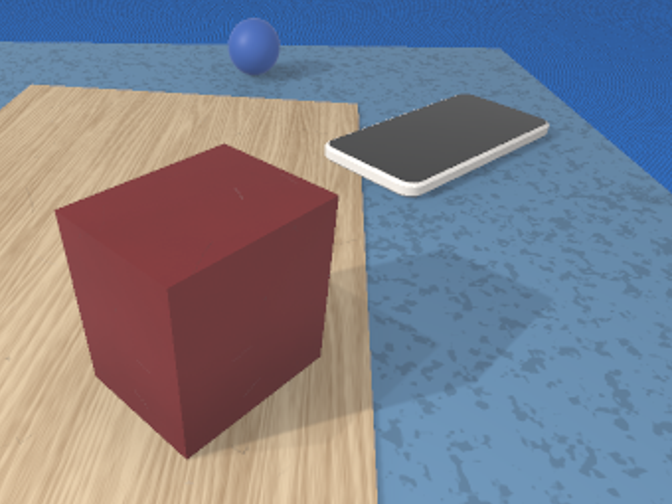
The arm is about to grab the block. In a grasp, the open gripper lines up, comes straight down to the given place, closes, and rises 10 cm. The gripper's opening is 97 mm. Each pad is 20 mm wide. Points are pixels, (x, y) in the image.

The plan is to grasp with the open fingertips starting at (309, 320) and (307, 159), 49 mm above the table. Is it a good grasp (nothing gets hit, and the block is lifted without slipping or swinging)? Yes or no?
No
